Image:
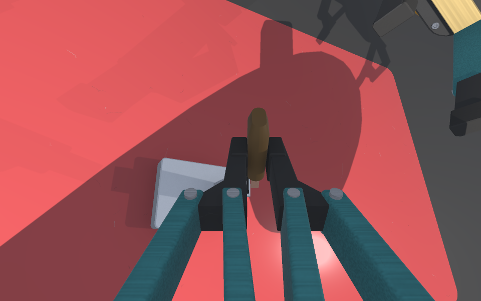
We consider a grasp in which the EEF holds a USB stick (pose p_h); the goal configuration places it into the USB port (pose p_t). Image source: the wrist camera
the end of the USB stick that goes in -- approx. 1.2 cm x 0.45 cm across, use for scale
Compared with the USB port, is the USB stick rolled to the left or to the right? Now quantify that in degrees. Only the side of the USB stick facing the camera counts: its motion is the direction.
5 degrees left
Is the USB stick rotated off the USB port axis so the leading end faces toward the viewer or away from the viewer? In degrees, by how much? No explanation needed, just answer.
19 degrees away
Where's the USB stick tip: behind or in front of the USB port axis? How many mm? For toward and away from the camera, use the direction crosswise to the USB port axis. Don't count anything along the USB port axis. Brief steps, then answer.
Leading end at (254, 179), USB port at (245, 183)
Gap along the axis ≈ 10.5 mm
Pushed straight in, it lands at (245, 183)
Its miss has a component of 0.1 px away from the viewer
Scale that way ≈ 1.36 px/mm
Offset = 0.1 / 1.36 = 0.1 mm
=> 0.1 mm behind
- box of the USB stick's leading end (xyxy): [250, 171, 258, 188]
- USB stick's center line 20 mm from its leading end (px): (255, 158)
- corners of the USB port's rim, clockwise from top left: (241, 172), (248, 173), (248, 194), (241, 193)
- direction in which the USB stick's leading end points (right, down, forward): [0.00, 0.63, 0.77]
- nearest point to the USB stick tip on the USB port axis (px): (254, 179)
